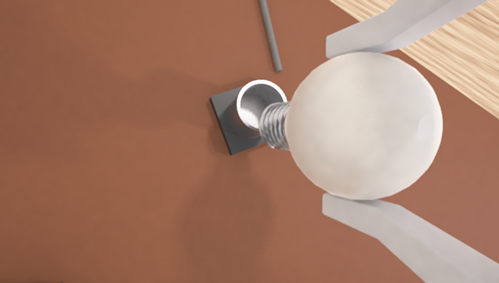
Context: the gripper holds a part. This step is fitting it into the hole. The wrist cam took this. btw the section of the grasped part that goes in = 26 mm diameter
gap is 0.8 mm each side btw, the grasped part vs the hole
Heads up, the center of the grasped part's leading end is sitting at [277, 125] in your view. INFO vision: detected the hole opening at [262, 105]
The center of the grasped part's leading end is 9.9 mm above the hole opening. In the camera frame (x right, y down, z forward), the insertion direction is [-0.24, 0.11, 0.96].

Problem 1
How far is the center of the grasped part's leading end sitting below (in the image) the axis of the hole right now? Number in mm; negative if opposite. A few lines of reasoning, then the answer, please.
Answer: Leading end at [277, 125], hole at [262, 105]
Gap along the axis ≈ 9.9 mm
Pushed straight in, it lands at [271, 128]
Its miss has a component of 22.1 px toward the bottom of the picture
Scale that way ≈ 1.68 px/mm
Offset = 22.1 / 1.68 = 13.2 mm
So: 13.2
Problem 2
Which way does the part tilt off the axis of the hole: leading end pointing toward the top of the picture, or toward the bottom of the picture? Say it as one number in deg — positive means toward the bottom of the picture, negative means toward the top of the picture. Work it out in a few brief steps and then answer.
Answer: Leading end at [277, 125]
50 mm back along its center line: [341, 126]
If it were straight, that would be at [316, 106]
The difference has a component of 17.7 px toward the bottom of the picture
At about 2.35 px/mm, that's 17.7 / 2.35 = 7.5 mm
Its rear end leans asin(7.5 / 50) = 9° that way, so its leading end points toward the top of the picture
So: -9
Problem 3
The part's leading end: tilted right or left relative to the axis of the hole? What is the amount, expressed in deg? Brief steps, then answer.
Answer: Leading end at [277, 125]
50 mm back along its center line: [341, 126]
If it were straight, that would be at [316, 106]
The difference has a component of 27.1 px right
At about 2.18 px/mm, that's 27.1 / 2.18 = 12.4 mm
Its rear end leans asin(12.4 / 50) = 14° that way, so its leading end points left
So: Left, 14°
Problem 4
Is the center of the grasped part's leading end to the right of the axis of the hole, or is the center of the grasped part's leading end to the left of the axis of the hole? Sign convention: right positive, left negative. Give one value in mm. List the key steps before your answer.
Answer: Leading end at [277, 125], hole at [262, 105]
Gap along the axis ≈ 9.9 mm
Pushed straight in, it lands at [271, 128]
Its miss has a component of 8.9 px right
Scale that way ≈ 1.63 px/mm
Offset = 8.9 / 1.63 = 5.5 mm
So: 5.5
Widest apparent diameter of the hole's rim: 47 px
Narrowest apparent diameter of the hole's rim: 44 px
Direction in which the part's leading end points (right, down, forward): [-0.47, -0.05, 0.88]
